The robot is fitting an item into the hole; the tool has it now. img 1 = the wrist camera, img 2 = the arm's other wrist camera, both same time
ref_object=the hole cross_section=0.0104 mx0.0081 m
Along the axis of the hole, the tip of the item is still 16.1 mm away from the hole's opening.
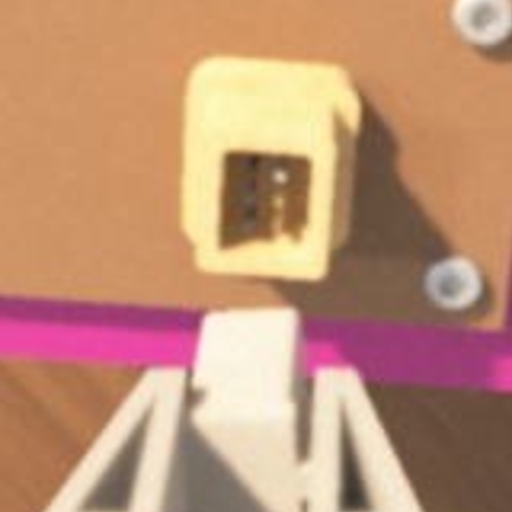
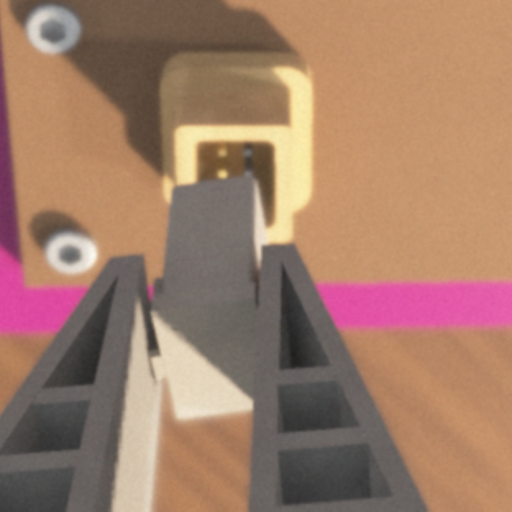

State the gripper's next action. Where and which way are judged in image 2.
Tilt the item's back end 2° toward the viewer, pivoting on its tip. Roll it 8° clockwise, as seen from its back end. Shift the item 1.0 mm to the right and 6.3 mm away from the viewer. Then push it straight in.

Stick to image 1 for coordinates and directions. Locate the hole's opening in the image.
(264, 205)

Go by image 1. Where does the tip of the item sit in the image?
(257, 363)

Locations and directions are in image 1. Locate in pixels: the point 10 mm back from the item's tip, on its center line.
(249, 428)

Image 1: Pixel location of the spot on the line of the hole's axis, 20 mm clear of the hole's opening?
(250, 318)

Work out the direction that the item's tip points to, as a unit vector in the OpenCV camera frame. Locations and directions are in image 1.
[0.00, -0.42, 0.91]

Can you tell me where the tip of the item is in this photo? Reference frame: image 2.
(221, 223)

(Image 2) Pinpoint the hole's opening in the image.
(234, 185)

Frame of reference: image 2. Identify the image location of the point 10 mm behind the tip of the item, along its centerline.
(218, 294)

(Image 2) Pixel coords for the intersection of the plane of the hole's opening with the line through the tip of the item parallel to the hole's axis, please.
(227, 130)

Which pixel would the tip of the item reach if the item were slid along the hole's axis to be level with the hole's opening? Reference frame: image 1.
(268, 269)
